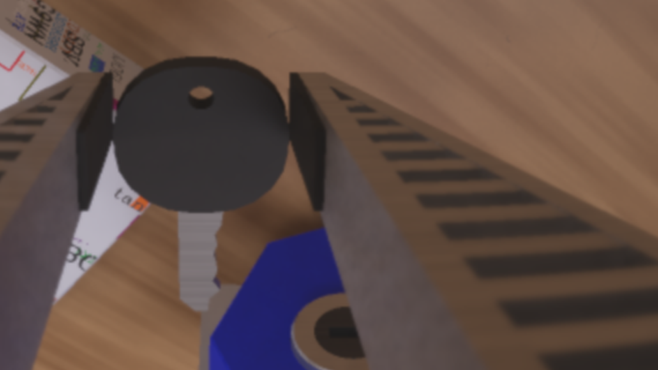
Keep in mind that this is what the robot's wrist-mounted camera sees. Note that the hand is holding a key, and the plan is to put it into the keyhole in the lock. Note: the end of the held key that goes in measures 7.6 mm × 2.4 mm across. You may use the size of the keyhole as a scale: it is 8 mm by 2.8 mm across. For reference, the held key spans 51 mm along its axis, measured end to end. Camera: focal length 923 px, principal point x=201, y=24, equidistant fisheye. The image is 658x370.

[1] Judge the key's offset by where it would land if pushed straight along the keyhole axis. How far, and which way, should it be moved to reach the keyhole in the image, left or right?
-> 27.6 mm right
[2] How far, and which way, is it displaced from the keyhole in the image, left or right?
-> 27.6 mm left
